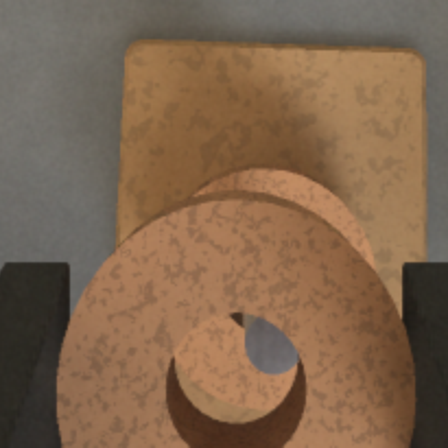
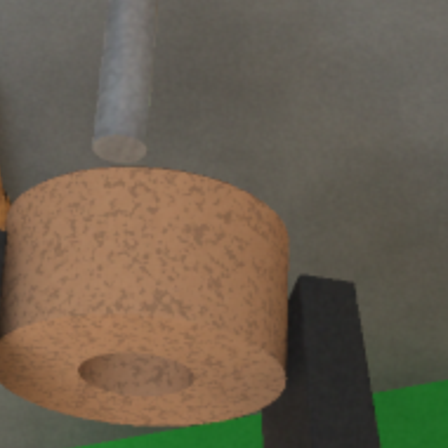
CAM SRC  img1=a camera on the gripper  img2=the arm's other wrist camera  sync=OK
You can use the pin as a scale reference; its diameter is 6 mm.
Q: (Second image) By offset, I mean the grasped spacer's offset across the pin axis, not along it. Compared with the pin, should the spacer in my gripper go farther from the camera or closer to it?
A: It should go closer to the camera.
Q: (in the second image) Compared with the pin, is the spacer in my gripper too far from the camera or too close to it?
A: It's too far from the camera.
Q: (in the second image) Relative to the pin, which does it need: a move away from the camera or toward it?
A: toward
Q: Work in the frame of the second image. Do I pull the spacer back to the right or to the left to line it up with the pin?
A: left
